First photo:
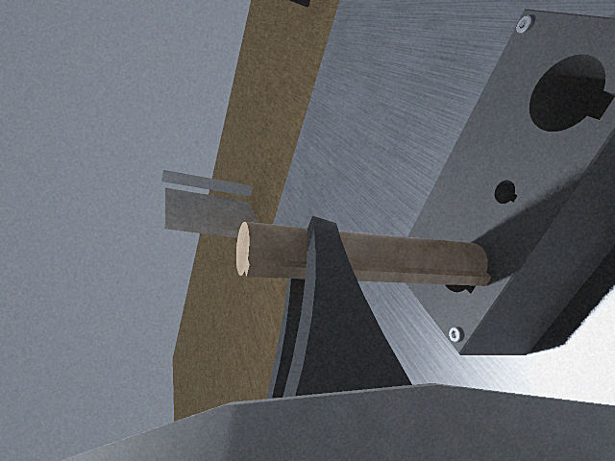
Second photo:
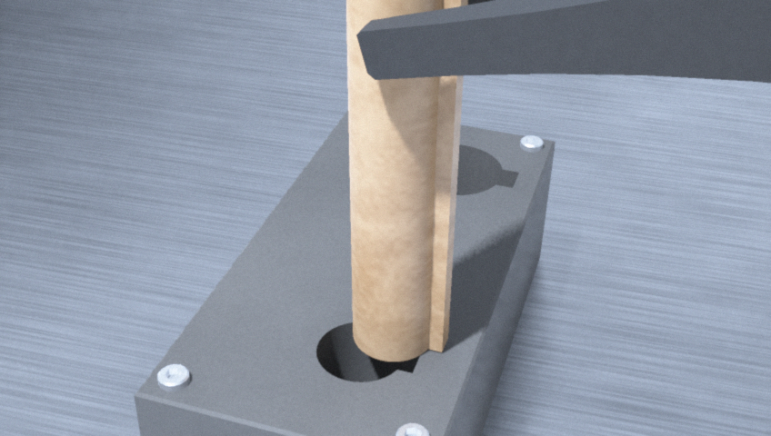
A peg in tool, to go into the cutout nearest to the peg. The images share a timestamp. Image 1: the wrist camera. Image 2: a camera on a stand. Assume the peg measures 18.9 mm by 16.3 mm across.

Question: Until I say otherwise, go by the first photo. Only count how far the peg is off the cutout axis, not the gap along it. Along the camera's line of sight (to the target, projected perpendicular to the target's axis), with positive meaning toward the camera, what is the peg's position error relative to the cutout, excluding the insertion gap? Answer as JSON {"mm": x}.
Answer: {"mm": 7.4}

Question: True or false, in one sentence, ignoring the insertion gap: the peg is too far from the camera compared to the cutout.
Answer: False, it is not too far from the camera.

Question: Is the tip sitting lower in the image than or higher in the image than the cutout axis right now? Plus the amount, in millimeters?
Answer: 3.3 mm higher

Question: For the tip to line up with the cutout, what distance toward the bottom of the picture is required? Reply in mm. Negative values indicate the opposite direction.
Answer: 3.3

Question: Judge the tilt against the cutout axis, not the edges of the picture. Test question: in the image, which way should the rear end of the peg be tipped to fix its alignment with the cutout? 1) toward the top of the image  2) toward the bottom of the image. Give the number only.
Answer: 1

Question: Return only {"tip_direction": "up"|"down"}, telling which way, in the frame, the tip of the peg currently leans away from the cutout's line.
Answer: {"tip_direction": "up"}

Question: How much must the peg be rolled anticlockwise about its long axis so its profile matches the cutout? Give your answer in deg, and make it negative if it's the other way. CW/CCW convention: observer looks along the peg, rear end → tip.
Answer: 1
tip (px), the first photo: [471, 263]
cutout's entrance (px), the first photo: [456, 270]
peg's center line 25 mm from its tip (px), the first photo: [418, 260]
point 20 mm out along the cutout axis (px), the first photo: [417, 266]
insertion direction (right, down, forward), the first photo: [0.91, 0.13, 0.40]
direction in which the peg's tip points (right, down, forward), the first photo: [0.92, 0.08, 0.38]
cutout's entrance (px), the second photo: [360, 351]
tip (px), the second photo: [393, 332]
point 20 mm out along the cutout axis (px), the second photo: [361, 270]
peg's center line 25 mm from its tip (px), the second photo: [394, 234]
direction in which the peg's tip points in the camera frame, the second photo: [0.00, 0.79, 0.61]
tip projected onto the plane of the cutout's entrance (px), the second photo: [393, 334]
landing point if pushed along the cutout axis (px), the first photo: [472, 263]
